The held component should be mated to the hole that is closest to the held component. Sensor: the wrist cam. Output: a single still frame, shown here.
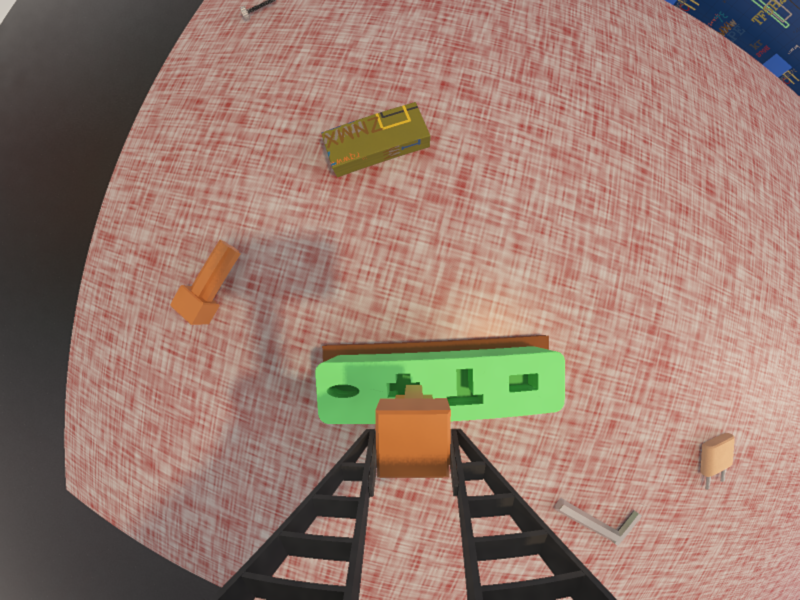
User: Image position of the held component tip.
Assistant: [414, 402]
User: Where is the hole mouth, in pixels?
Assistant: [403, 390]
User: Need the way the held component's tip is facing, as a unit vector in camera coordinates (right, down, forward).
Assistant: [0.04, 0.03, 1.00]
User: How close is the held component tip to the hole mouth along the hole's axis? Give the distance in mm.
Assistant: Hard to tell when looking along the axis: roughly 8 to 27 mm. A side view would settle it.
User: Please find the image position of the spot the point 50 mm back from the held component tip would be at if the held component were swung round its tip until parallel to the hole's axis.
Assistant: [413, 436]
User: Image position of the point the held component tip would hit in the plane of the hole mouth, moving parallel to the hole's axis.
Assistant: [414, 395]
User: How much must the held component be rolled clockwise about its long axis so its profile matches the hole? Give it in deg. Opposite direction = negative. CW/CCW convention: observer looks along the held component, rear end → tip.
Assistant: -2
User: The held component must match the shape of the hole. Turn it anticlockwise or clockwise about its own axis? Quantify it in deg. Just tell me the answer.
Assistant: anticlockwise, 2°
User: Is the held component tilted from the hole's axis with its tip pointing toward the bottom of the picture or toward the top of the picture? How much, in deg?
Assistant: up, 1°
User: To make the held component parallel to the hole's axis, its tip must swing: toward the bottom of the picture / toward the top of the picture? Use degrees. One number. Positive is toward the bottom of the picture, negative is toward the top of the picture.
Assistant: 1
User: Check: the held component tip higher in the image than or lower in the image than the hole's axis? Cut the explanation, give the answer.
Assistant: lower
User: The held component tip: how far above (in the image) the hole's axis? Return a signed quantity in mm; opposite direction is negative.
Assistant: -2.6
